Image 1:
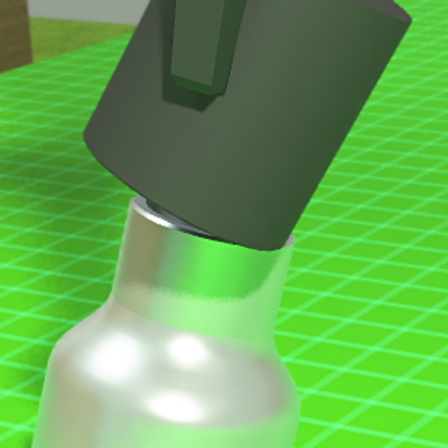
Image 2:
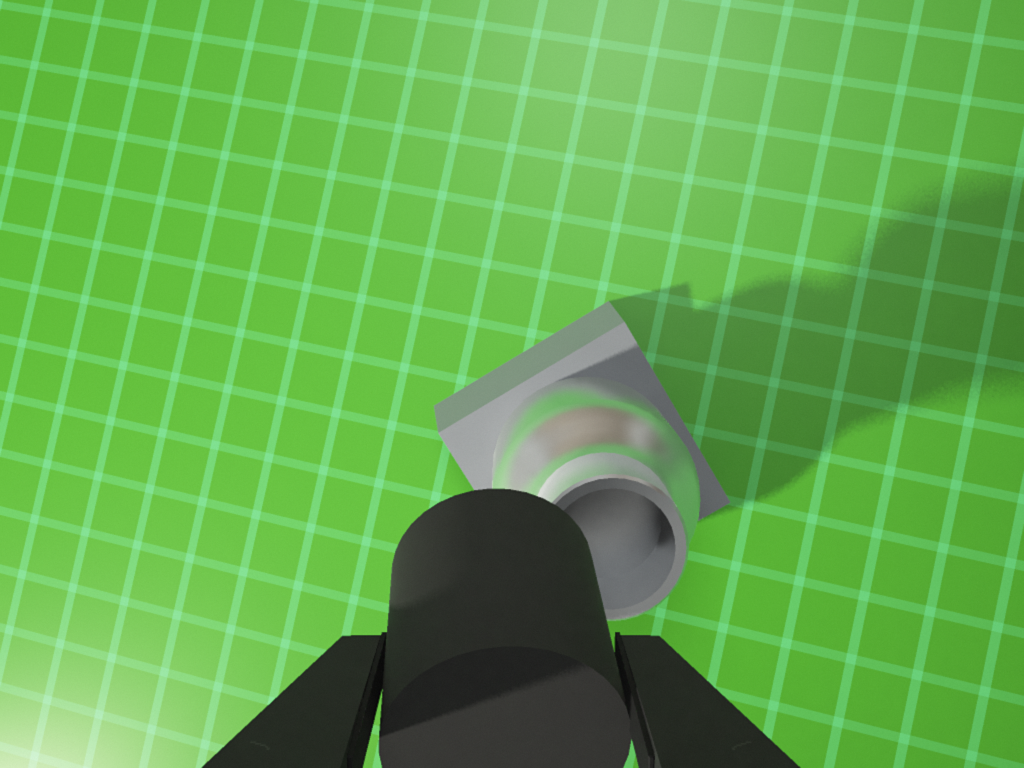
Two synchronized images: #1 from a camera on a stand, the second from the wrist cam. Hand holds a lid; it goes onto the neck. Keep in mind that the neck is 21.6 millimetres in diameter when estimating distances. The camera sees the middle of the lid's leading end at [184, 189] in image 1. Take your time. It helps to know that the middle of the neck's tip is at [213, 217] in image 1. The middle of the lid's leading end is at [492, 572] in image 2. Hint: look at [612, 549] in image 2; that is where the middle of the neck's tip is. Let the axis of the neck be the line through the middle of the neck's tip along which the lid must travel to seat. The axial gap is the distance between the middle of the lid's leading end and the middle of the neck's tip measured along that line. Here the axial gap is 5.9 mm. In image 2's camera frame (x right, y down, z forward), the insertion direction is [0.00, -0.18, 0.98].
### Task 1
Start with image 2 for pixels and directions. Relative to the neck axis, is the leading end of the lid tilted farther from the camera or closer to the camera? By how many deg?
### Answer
16° closer
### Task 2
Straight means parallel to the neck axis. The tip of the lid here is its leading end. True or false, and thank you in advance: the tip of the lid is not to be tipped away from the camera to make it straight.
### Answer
False
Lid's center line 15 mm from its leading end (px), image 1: [245, 76]
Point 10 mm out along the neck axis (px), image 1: [231, 139]
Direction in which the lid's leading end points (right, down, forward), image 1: [-0.49, 0.78, 0.38]
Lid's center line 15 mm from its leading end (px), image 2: [498, 649]
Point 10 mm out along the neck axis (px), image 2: [620, 576]
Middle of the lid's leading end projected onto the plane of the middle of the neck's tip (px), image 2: [492, 556]
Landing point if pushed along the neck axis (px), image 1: [173, 238]
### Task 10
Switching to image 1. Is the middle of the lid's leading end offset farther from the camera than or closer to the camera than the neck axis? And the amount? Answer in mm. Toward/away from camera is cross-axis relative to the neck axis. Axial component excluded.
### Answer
16 mm closer
